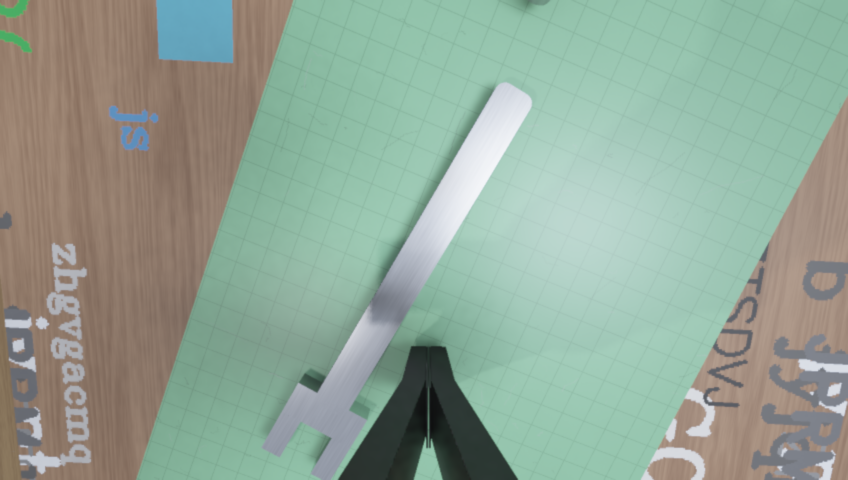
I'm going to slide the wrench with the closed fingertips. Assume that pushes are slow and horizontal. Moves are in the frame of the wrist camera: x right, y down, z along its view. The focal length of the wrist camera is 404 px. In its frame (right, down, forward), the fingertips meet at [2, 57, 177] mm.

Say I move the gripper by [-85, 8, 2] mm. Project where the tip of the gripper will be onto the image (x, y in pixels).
[236, 386]

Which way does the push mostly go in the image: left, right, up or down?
left

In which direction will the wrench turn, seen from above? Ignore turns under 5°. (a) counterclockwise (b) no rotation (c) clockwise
c
